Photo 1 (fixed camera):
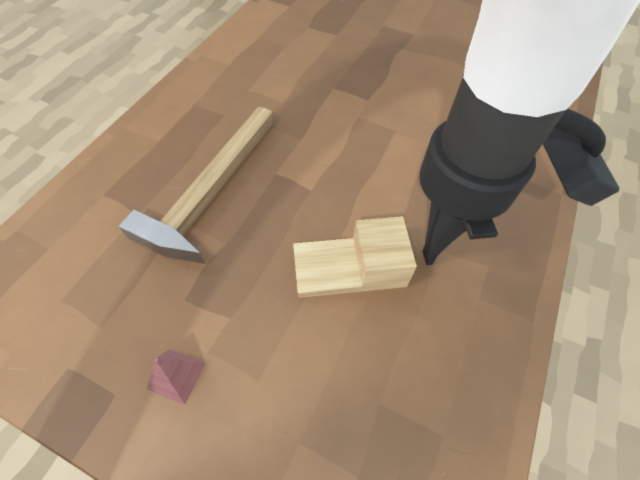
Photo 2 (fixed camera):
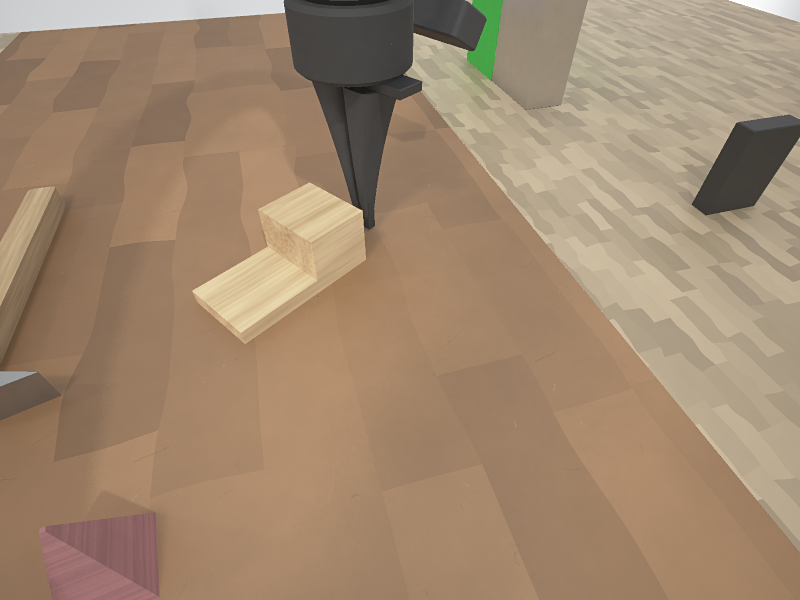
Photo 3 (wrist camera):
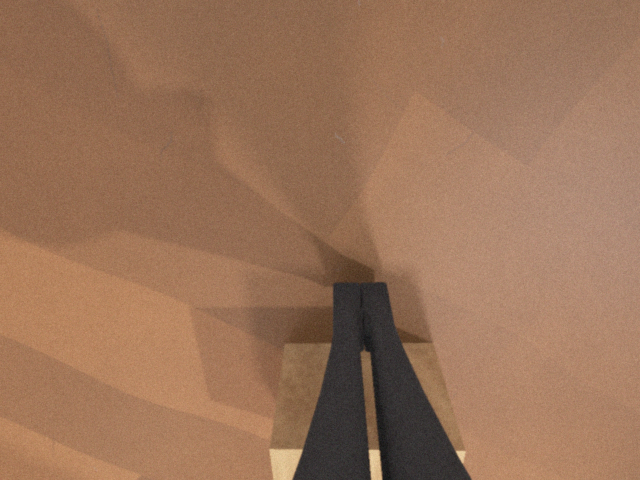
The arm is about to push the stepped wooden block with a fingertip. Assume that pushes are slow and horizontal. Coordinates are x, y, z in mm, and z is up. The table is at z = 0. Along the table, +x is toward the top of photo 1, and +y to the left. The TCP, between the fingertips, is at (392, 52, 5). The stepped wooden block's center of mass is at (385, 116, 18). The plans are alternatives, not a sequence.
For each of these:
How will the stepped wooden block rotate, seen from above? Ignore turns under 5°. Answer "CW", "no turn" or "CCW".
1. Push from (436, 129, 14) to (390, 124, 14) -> CCW
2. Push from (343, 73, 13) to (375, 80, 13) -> CCW
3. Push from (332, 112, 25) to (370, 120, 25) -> CW
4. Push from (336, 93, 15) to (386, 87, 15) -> CCW
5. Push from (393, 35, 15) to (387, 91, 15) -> no turn
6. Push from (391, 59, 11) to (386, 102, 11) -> no turn
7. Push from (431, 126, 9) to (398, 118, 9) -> no turn
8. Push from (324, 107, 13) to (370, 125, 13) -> CW
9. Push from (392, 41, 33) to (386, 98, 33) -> no turn
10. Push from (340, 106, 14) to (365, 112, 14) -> no turn
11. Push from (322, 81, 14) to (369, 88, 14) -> CCW
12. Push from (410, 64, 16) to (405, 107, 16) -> CCW
